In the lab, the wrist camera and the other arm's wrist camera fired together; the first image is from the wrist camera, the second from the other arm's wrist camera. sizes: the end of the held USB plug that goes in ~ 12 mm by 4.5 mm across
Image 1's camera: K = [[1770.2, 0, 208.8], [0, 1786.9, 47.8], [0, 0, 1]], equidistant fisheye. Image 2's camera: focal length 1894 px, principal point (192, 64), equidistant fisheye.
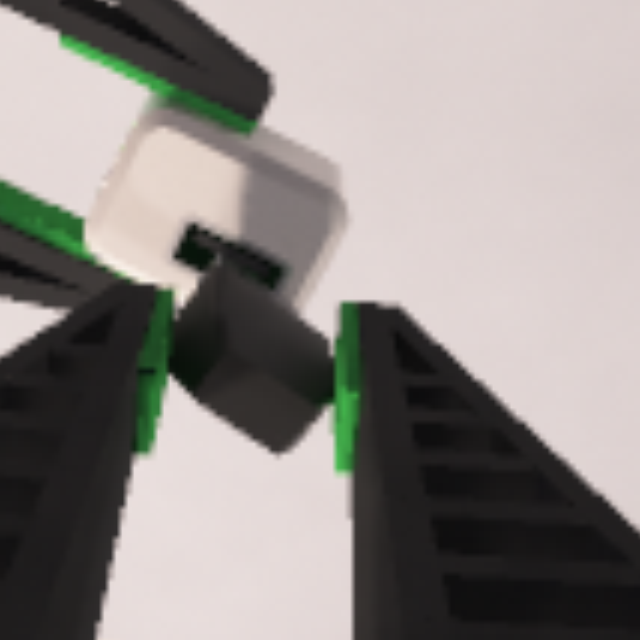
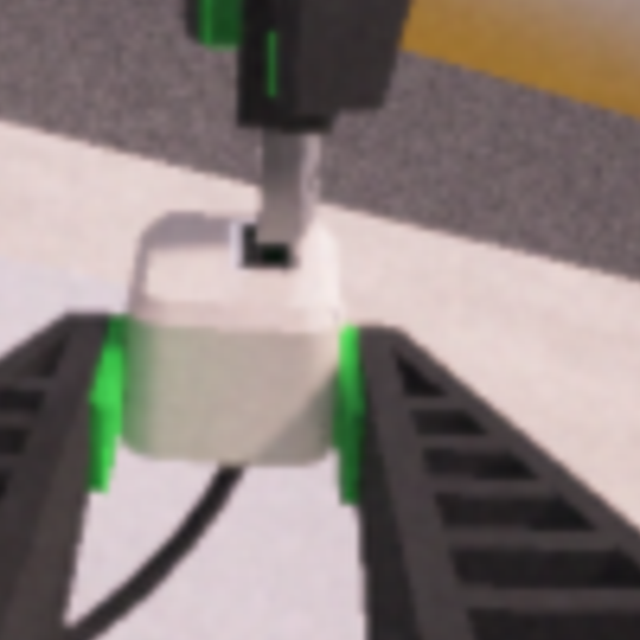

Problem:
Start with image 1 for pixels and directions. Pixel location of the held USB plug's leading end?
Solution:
(248, 295)
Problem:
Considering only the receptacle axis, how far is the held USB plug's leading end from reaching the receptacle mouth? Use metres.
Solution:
0.0005 m
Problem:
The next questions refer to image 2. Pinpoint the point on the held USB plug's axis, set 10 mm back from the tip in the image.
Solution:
(292, 134)
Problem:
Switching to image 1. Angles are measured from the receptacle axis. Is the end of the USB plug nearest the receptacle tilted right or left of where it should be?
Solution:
left
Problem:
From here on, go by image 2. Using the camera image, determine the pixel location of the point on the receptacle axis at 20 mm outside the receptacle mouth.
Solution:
(275, 54)
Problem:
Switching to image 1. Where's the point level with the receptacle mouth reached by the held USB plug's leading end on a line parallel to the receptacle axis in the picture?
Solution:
(249, 294)
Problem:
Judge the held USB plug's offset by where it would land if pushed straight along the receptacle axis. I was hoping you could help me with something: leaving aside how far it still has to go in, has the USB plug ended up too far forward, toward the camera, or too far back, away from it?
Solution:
back
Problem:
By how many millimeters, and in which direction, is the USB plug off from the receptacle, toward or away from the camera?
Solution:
3.4 mm away from the camera
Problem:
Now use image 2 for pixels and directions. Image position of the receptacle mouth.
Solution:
(264, 246)
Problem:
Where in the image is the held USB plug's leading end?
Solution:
(286, 229)
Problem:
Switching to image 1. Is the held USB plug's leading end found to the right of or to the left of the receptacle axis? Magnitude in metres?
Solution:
right, 0.0028 m
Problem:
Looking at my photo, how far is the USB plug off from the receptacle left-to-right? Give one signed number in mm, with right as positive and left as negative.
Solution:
+2.8 mm
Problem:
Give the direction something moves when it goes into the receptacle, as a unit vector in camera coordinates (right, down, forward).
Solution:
[0.06, -0.18, 0.98]
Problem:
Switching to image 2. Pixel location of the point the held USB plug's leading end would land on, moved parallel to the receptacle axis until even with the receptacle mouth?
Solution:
(286, 233)
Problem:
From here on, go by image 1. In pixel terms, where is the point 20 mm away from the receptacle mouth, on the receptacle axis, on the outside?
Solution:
(219, 320)
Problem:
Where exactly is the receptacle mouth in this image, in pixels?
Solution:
(228, 263)
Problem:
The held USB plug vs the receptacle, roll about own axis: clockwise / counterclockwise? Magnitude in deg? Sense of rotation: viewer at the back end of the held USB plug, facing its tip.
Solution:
clockwise, 10 degrees
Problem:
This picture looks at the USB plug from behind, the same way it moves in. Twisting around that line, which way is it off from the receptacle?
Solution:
Clockwise.
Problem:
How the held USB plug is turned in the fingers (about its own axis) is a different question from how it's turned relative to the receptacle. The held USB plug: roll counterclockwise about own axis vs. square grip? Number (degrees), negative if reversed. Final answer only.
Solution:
-32
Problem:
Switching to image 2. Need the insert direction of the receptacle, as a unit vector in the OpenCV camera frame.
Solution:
[-0.04, 0.96, 0.27]
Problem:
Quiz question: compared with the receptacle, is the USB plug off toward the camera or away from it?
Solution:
Away from it
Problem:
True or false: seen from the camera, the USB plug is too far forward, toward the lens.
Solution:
False
